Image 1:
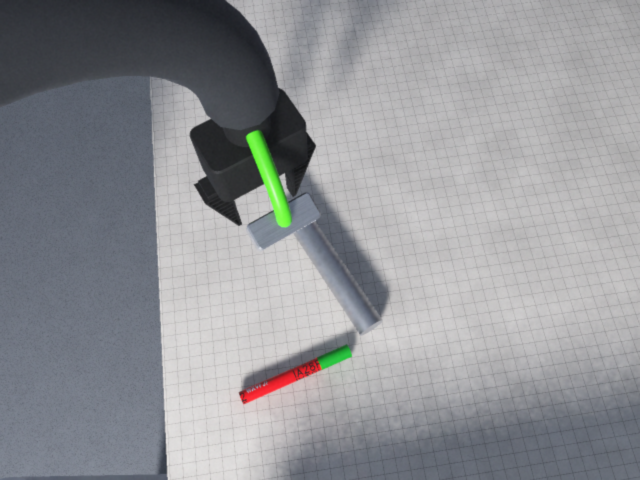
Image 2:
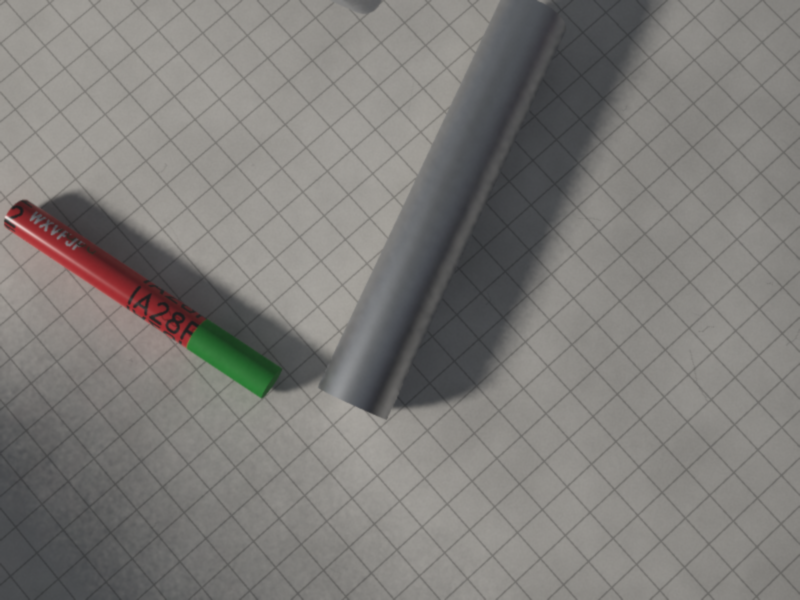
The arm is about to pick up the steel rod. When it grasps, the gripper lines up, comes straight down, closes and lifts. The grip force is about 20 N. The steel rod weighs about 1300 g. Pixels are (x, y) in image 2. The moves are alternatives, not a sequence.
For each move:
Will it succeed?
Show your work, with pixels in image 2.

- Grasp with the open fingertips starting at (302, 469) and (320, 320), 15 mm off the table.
Way in: clear.
The fingers overlap it by 13 mm from their tips.
They only catch its edge, so the first finger pushes it aside.
Answer: No

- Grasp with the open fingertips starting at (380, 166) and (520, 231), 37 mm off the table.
Way in: clear.
Between the pads: nothing. They close 4 mm short of it.
Answer: No
